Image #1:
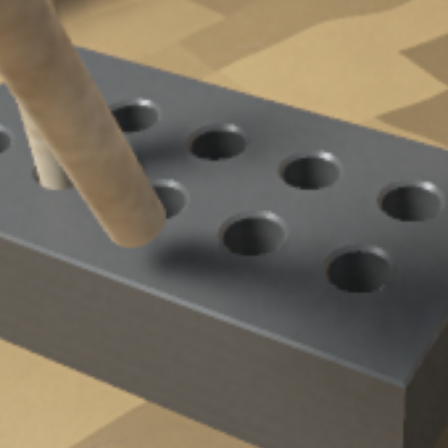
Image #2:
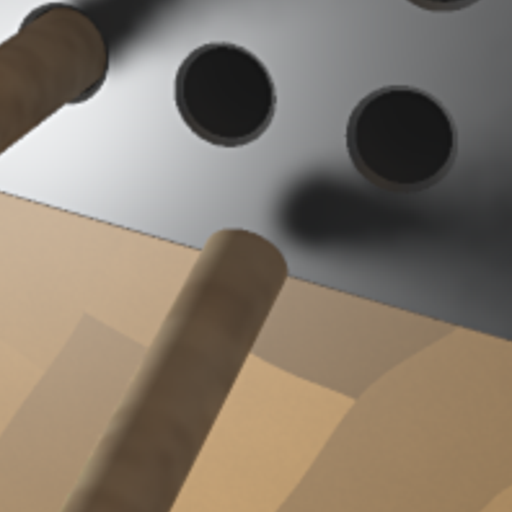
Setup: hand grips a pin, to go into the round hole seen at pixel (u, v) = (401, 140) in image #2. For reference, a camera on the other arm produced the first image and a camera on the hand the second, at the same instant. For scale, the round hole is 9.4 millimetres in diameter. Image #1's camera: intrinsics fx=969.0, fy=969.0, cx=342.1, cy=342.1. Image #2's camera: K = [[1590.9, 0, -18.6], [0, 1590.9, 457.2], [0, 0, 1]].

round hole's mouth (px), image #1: x=253, y=232
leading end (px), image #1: x=136, y=221
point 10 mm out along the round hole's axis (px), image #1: x=248, y=178
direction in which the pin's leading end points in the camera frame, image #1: [0.15, 0.43, 0.89]
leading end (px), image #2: x=245, y=261
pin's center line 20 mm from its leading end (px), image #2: x=168, y=409
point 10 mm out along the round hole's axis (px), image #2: x=369, y=179
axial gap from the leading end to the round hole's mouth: 7.5 mm
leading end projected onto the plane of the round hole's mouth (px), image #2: x=272, y=231
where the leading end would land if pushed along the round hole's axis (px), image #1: x=144, y=261
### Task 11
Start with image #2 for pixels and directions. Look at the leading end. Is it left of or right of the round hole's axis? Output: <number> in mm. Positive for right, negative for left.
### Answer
-11.6
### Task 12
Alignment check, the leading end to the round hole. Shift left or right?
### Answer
right
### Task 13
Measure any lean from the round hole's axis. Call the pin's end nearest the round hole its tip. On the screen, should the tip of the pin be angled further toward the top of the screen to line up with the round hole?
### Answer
No
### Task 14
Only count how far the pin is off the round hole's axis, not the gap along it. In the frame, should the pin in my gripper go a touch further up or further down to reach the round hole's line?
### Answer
up
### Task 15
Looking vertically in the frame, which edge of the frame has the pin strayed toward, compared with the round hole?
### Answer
The bottom edge
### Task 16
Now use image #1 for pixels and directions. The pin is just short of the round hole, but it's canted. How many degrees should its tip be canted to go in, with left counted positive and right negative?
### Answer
+11°
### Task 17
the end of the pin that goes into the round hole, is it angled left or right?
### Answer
right
